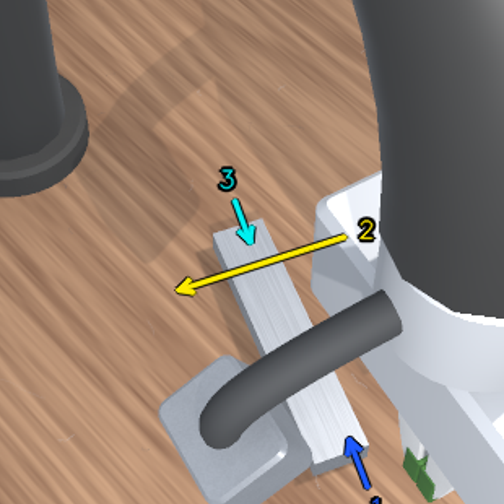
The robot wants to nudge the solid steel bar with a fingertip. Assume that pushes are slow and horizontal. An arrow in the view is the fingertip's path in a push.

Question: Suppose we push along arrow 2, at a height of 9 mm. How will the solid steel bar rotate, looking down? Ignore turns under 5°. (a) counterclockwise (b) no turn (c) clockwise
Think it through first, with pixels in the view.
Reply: The push goes from (344, 237) to (178, 290).
In the view, it goes mostly left.
The center of mass is at (286, 340).
The push's line passes above the center of mass.
Pushing left, above the center of mass, turns it counterclockwise.
Answer: a
